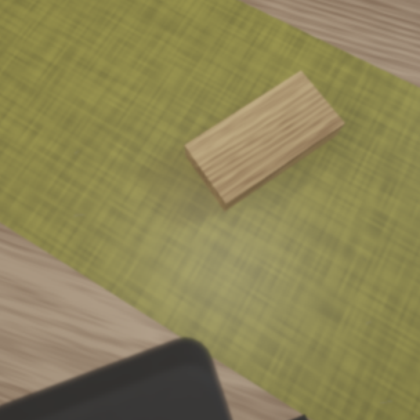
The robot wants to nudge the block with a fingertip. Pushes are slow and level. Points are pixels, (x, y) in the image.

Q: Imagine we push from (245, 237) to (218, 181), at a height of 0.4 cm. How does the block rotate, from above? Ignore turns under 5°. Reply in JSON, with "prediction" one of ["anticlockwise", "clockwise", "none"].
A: {"prediction": "clockwise"}
